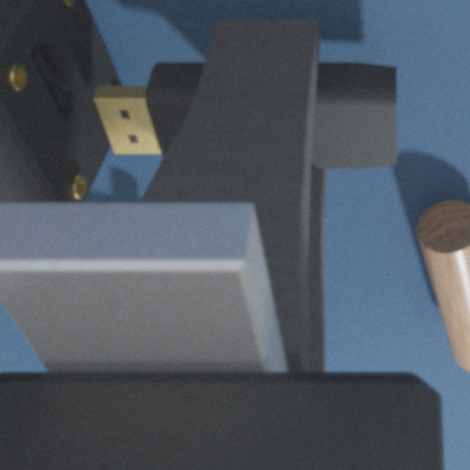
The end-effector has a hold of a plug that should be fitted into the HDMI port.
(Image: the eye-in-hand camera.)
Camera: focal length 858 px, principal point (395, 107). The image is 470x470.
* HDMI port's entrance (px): (55, 79)
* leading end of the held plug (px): (106, 116)
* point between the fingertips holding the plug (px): (276, 87)
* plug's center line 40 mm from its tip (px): (346, 116)
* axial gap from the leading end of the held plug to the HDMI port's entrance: 5.1 mm
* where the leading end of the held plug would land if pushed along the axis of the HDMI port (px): (77, 116)

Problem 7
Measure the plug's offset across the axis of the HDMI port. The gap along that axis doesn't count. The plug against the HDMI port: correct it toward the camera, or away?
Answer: toward the camera

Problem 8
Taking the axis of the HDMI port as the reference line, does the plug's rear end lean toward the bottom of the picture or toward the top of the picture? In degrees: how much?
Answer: up, 0.8 degrees

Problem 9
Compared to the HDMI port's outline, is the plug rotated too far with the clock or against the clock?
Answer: against

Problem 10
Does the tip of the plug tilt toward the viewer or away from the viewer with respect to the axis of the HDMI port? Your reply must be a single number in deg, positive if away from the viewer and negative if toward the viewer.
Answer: -8.7

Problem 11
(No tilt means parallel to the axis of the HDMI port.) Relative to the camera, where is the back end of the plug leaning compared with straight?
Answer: Away from the camera

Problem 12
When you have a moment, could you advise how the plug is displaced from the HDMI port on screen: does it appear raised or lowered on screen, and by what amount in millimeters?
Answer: Lowered, 6.0 mm

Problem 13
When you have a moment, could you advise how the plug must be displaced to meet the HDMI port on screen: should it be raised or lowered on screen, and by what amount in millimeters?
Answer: Raised, 6.0 mm
